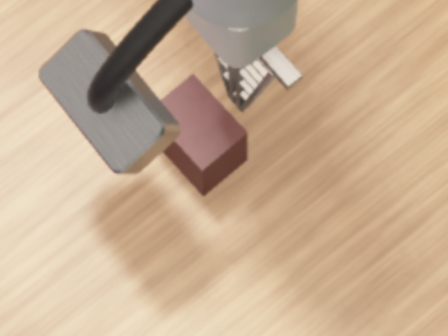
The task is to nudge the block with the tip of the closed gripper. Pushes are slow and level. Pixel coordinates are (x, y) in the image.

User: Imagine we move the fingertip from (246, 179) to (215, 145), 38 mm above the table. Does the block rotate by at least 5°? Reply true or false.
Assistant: false
